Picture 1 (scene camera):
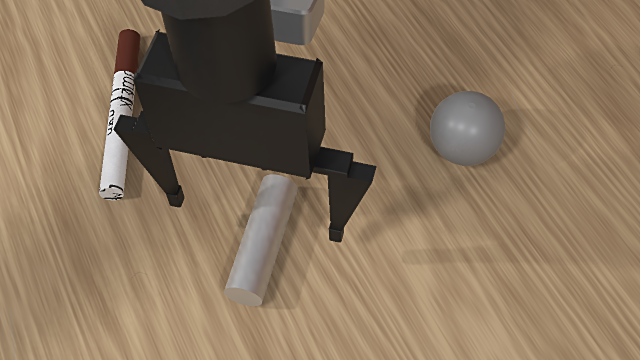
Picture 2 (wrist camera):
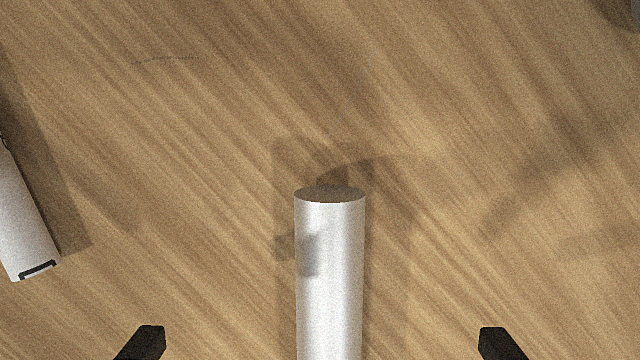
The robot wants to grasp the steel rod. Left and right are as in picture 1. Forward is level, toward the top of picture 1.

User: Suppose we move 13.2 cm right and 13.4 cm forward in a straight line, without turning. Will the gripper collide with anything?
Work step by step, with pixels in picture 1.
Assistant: Path of the gripper's tip: (255, 218) to (450, 49)
Height above the table: 3.5 cm to 3.5 cm
After 9.6 cm, a finger hits the ball at (445, 137).
Answer: Yes
